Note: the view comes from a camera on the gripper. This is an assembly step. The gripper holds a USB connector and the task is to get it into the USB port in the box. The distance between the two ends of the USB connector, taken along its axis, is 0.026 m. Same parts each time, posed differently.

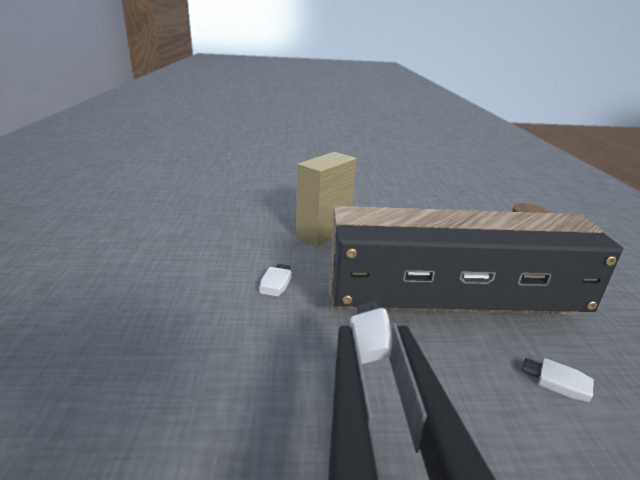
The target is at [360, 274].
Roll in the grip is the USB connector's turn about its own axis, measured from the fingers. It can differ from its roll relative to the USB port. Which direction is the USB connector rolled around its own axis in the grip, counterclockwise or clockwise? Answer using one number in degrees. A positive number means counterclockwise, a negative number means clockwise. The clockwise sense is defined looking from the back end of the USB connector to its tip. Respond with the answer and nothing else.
24

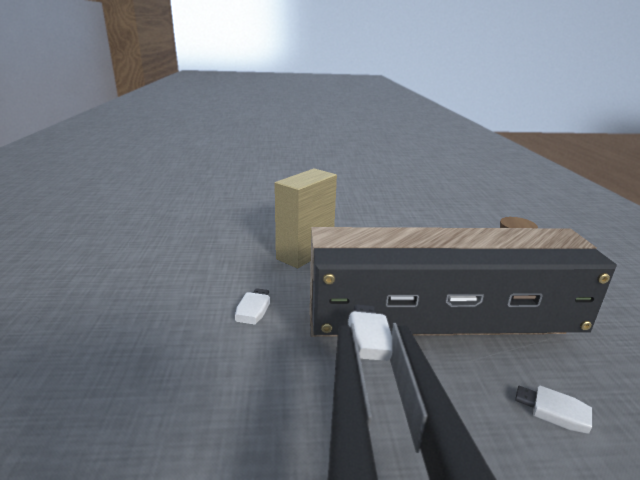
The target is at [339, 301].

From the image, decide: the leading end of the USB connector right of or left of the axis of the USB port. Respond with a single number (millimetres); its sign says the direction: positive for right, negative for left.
9

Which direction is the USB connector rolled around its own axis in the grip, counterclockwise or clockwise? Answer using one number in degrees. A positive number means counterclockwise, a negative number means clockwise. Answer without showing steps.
-7

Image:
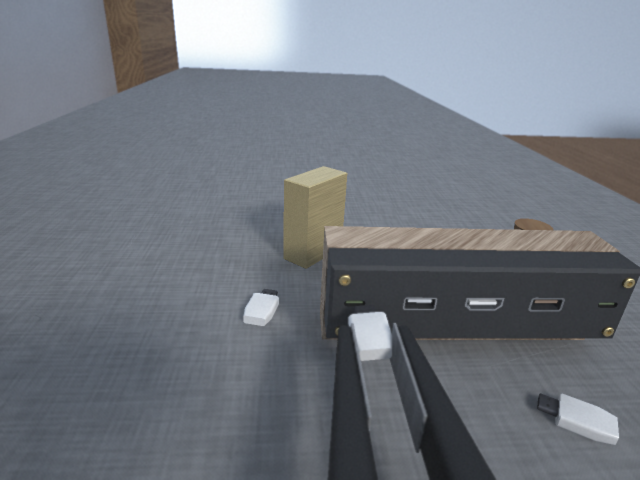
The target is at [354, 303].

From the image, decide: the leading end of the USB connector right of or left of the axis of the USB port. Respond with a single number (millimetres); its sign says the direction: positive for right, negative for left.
3

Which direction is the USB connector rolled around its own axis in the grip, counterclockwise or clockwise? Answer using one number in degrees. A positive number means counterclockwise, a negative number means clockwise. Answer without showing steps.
6

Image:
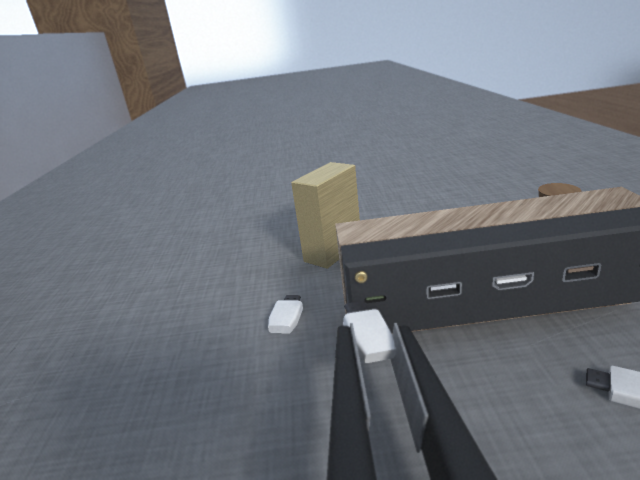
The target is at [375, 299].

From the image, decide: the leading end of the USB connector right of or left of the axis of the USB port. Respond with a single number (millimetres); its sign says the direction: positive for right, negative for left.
-8

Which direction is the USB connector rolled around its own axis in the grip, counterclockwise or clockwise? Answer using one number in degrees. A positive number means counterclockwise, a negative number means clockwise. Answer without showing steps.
-1

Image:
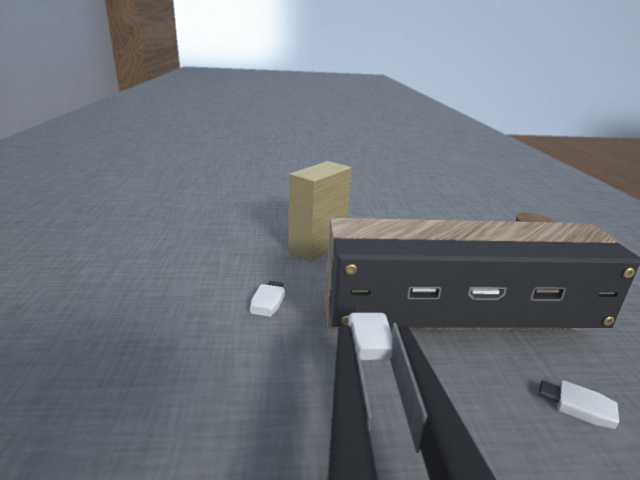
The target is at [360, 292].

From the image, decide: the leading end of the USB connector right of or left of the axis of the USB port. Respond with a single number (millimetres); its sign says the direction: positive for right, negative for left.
0

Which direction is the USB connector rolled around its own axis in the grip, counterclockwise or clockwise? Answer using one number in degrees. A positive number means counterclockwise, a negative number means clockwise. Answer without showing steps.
0

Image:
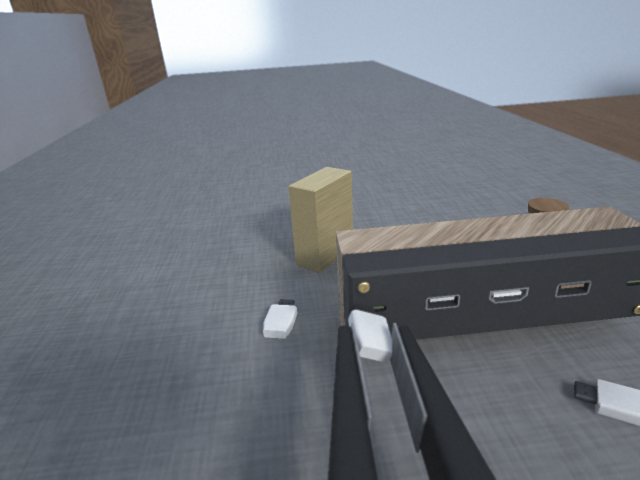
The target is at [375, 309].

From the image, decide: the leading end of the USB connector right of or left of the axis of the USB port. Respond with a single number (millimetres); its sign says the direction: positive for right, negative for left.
-4

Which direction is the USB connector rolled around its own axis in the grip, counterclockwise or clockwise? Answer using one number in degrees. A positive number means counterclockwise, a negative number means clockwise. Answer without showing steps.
-16

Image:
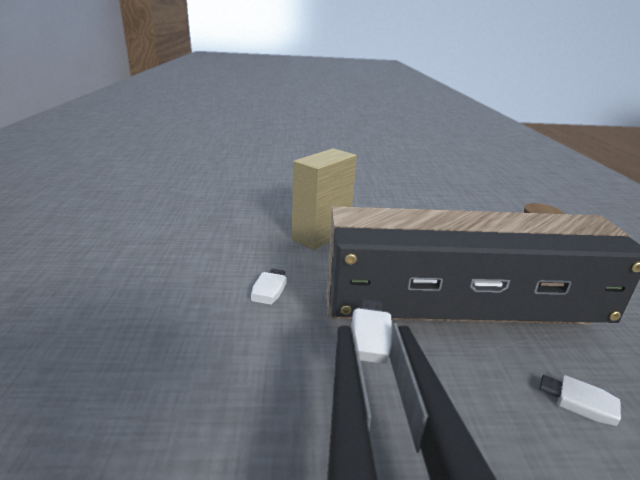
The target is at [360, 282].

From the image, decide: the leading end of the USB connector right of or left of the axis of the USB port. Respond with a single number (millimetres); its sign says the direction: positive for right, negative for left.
3

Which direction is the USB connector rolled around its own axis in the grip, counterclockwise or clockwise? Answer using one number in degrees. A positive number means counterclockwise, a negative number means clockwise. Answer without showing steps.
-2

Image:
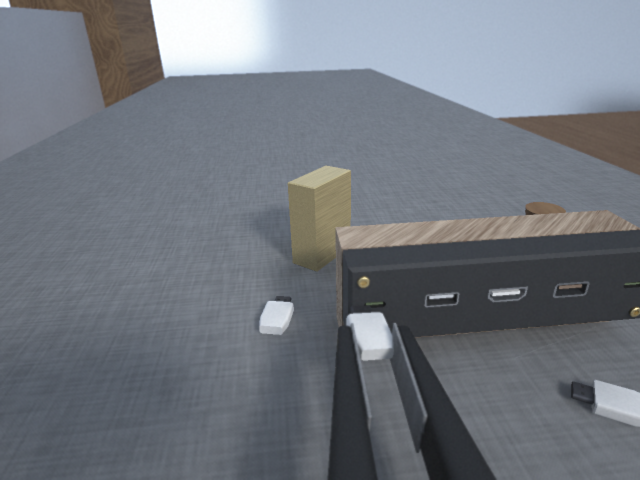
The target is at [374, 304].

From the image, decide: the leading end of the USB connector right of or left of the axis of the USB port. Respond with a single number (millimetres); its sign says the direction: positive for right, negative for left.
-6

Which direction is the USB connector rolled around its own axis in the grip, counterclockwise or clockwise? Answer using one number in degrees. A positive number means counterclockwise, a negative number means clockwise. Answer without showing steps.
0
